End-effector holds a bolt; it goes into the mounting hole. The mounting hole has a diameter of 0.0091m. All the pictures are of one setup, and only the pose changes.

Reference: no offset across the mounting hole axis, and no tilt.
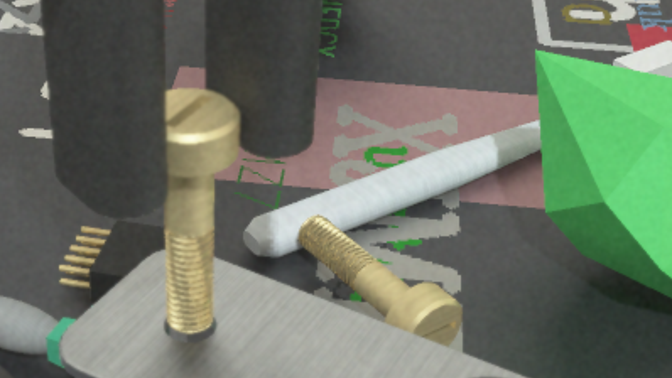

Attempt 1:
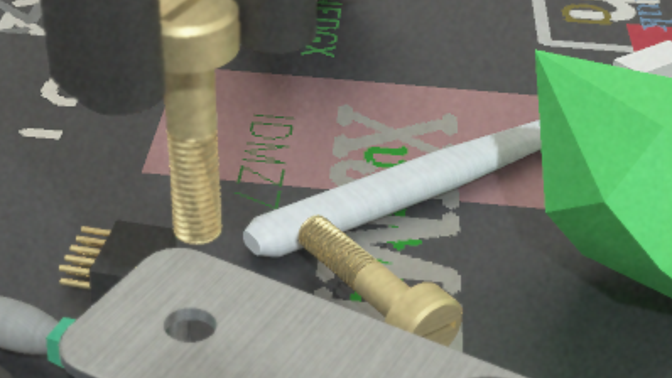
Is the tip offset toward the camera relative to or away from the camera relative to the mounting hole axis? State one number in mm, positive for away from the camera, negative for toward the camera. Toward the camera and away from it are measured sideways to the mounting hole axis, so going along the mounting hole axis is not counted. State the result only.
4.9
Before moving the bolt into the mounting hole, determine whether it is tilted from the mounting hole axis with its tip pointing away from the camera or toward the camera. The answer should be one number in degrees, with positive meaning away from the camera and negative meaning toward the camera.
1
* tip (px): [197, 230]
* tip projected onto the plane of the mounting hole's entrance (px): [198, 306]
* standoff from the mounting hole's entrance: 16.1 mm

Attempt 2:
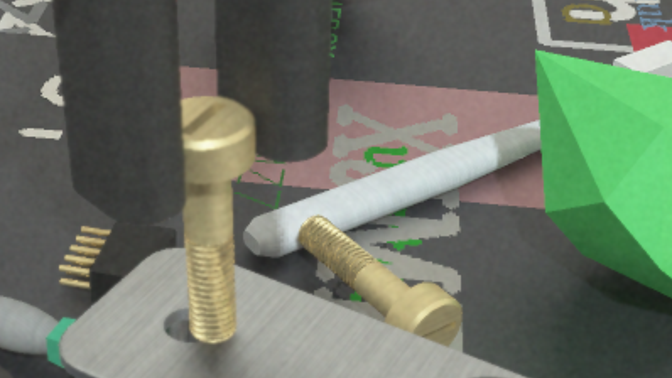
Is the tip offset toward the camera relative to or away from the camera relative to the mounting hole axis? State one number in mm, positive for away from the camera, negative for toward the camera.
-1.4
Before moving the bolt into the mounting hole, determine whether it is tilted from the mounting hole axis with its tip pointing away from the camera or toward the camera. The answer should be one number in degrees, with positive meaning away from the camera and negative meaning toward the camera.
-1
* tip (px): [213, 328]
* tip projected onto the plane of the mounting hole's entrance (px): [213, 330]
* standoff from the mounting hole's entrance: 0.3 mm

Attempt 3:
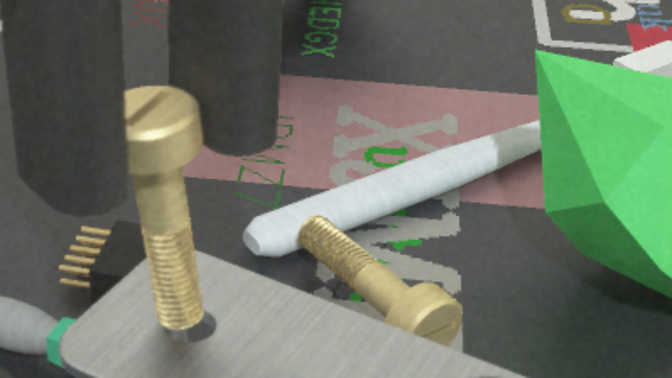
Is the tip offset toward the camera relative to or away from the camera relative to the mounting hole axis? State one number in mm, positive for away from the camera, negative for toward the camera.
0.7
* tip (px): [180, 315]
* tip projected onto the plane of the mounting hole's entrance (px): [180, 322]
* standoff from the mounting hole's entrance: 1.5 mm

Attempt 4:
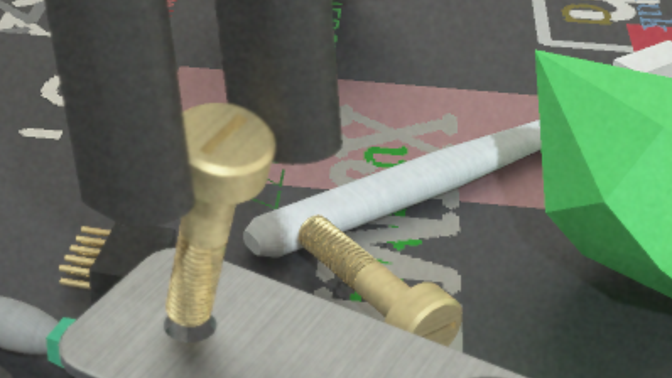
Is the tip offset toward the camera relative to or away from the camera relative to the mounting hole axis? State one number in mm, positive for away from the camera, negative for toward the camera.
1.5
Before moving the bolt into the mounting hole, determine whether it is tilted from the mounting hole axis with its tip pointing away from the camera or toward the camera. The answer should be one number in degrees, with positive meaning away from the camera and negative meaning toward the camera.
11
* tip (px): [188, 309]
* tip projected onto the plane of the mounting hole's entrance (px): [188, 319]
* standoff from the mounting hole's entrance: 2.1 mm

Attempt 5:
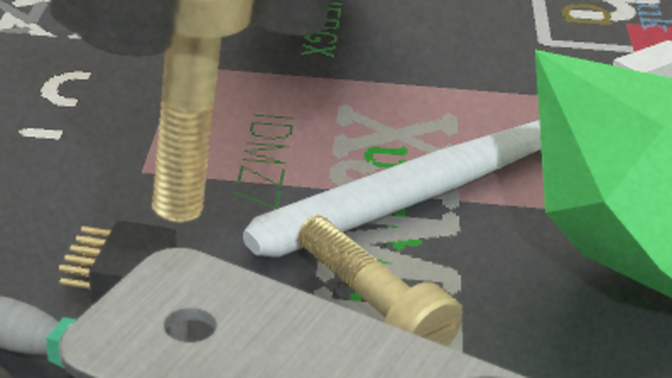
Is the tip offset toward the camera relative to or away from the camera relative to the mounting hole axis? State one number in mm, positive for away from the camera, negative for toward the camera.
0.4
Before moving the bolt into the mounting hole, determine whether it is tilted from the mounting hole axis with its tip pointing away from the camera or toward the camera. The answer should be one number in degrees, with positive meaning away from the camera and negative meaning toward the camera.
0
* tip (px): [177, 208]
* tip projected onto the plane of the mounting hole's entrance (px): [179, 323]
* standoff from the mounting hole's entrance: 23.7 mm

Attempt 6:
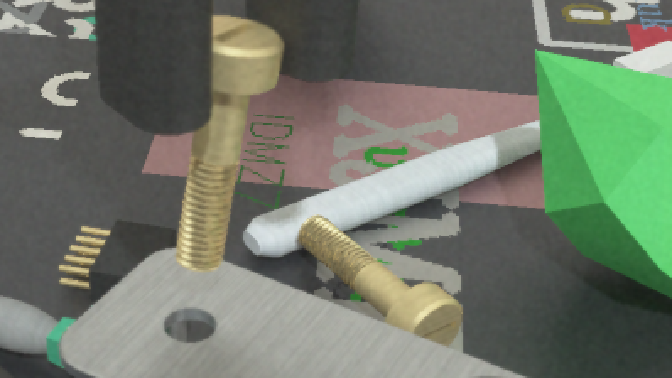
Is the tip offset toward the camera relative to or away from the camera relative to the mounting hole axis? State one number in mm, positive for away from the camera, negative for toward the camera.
4.4
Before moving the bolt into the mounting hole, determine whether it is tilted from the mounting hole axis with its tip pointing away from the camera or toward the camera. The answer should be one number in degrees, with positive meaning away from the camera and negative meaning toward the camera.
-6
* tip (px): [198, 260]
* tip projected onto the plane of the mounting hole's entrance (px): [198, 308]
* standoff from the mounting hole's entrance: 10.3 mm
